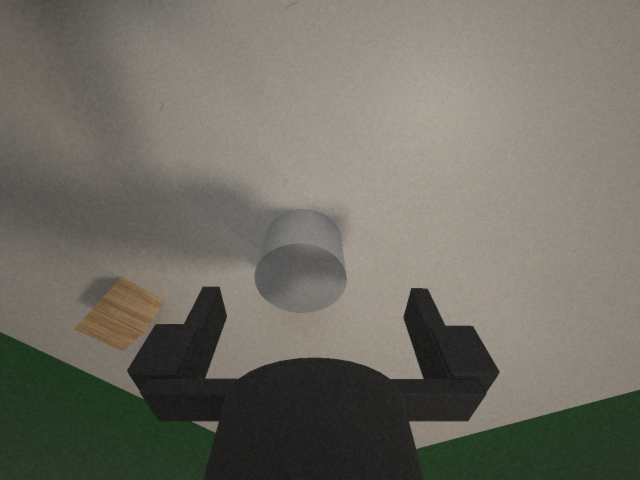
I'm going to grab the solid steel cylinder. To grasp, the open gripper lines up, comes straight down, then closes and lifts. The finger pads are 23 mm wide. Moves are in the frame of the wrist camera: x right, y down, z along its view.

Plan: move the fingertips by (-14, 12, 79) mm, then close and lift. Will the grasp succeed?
No

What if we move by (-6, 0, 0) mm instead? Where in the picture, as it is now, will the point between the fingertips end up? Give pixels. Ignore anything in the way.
(304, 302)

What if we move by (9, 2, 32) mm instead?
(329, 294)

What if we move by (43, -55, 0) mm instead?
(393, 201)

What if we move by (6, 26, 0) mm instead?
(326, 349)

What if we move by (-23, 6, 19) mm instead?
(279, 304)

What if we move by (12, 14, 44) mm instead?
(333, 307)

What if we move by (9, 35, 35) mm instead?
(329, 342)

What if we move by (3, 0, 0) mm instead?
(320, 302)
